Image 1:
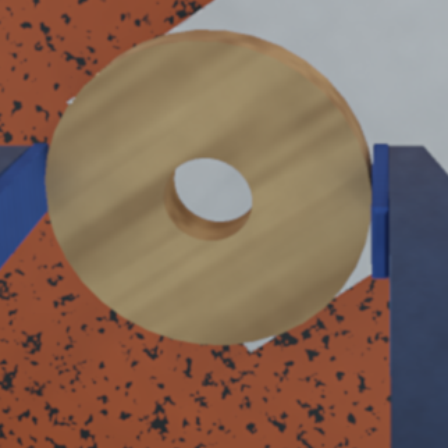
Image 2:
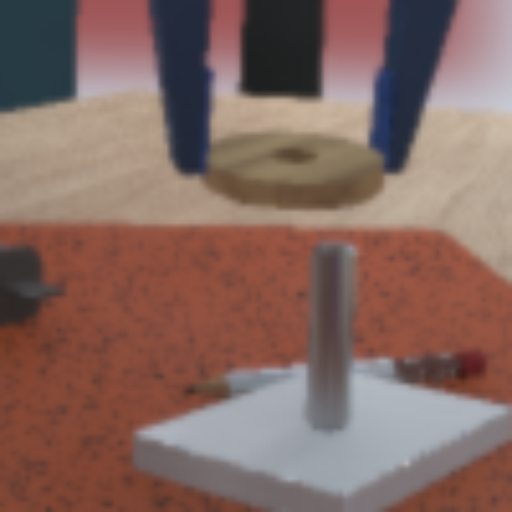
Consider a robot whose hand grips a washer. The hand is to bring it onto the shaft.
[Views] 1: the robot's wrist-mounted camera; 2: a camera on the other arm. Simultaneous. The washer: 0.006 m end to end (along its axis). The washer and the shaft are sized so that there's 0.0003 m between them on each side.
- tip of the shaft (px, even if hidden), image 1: [297, 189]
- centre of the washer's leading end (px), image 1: [217, 181]
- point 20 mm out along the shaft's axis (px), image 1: [283, 226]
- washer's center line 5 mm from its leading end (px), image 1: [209, 197]
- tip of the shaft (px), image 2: [334, 243]
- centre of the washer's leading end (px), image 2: [292, 182]
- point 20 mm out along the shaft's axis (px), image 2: [338, 154]
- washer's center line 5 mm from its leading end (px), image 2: [293, 160]
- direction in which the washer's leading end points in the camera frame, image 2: [-0.09, 0.93, 0.35]
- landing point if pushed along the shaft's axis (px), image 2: [289, 241]
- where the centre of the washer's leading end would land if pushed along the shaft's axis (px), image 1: [231, 161]
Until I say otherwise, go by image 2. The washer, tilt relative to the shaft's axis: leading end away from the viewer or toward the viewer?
away
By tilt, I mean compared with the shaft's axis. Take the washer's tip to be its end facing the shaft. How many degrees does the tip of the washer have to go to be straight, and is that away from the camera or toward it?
9°, toward the camera
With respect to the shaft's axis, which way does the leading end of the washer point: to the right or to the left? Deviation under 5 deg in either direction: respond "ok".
ok
